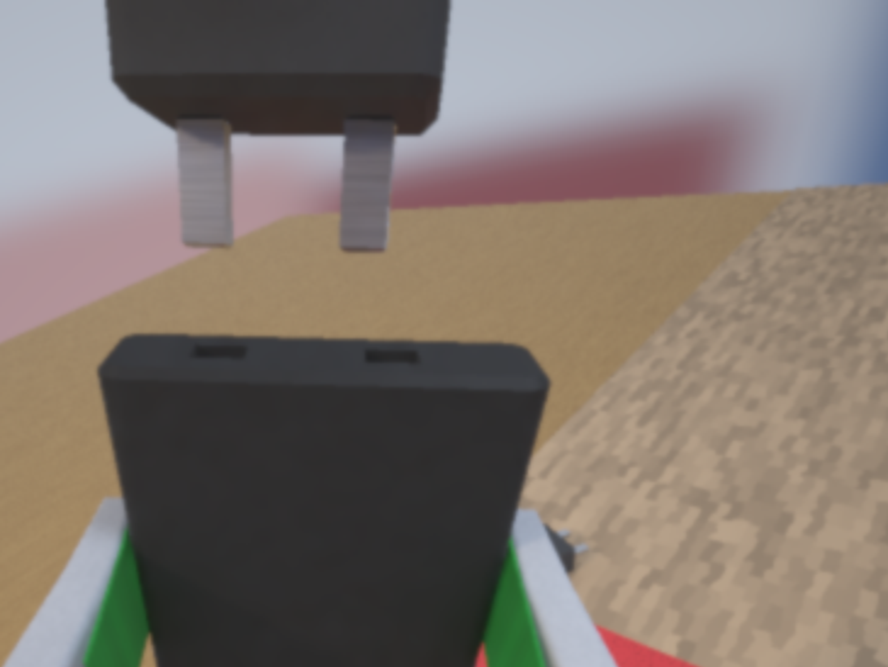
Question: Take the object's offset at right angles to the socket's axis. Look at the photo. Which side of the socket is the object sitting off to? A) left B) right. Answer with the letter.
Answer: A
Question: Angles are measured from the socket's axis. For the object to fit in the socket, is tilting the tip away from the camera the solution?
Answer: Yes
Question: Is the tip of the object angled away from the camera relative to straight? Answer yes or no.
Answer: no
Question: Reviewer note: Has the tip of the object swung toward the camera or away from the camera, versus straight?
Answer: The tip has swung 13.4° toward the camera.
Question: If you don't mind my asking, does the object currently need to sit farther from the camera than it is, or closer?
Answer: closer
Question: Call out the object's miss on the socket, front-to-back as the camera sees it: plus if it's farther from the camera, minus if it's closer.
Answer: +17.2 mm
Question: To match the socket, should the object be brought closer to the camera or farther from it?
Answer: Closer
